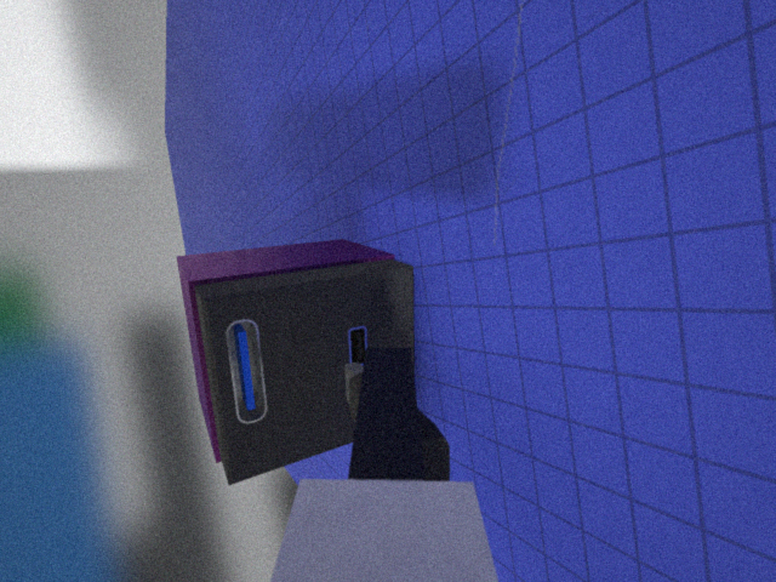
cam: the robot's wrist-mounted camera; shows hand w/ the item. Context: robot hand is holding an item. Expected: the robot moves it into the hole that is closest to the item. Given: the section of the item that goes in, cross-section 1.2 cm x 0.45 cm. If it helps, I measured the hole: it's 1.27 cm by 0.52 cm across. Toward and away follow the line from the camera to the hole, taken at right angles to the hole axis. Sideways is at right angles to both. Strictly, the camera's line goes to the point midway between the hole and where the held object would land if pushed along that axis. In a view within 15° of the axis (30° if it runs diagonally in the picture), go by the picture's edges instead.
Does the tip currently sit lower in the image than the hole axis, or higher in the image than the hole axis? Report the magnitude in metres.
lower, 0.0095 m

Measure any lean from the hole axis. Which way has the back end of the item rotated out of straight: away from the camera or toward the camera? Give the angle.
Toward the camera, 8°
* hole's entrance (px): (358, 346)
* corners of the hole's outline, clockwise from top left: (350, 330), (364, 327), (365, 362), (351, 366)
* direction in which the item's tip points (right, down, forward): [-0.38, -0.15, 0.91]

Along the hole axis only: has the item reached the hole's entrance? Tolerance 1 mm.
no
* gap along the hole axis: 0.0090 m
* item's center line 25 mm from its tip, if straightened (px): (392, 419)
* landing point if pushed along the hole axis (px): (340, 370)
